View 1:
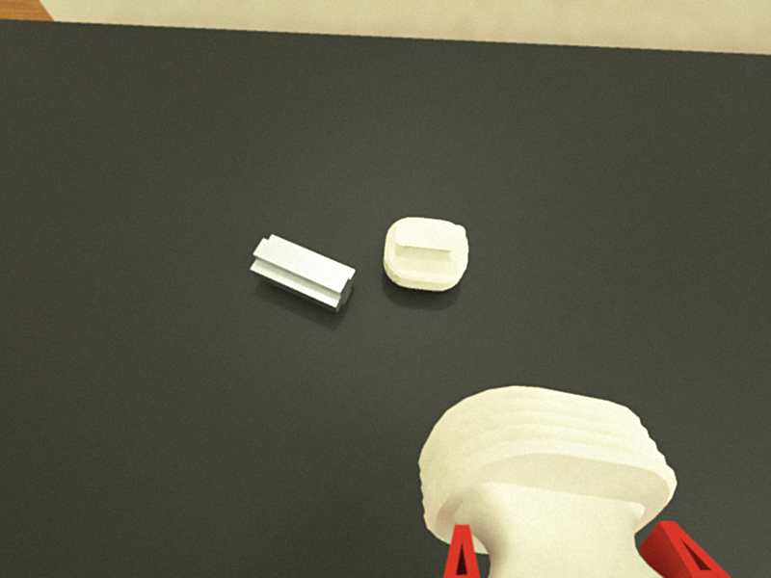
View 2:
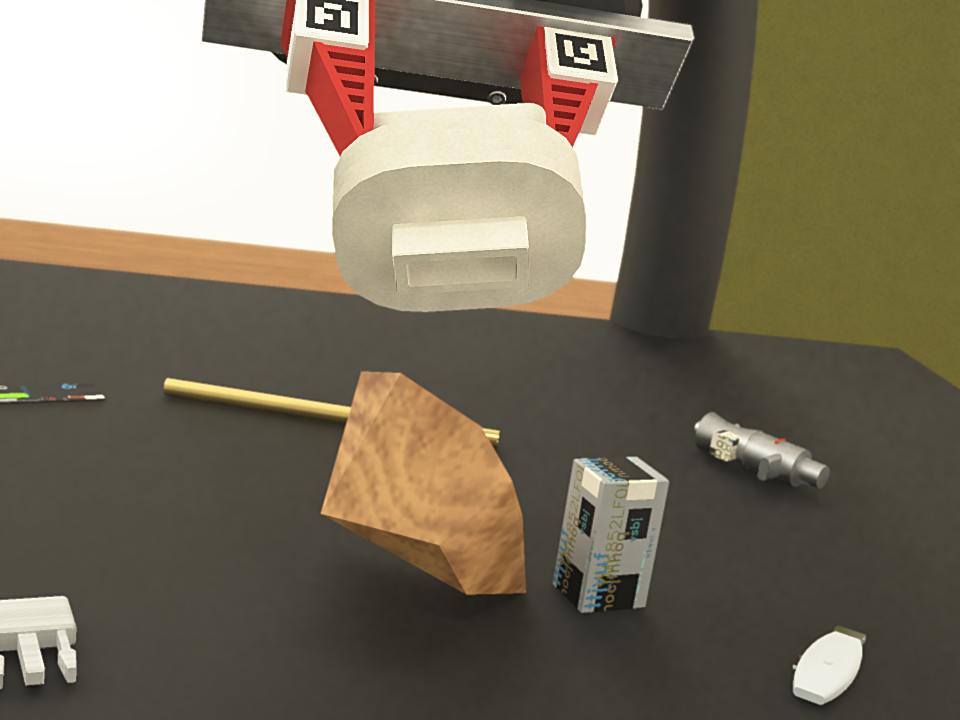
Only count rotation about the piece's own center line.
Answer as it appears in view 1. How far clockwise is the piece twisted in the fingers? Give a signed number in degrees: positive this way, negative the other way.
15
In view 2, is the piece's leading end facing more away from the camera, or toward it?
Toward
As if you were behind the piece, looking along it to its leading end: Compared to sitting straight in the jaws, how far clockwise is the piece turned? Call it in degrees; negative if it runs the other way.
15
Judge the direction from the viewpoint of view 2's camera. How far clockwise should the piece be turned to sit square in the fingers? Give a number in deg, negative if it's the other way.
15
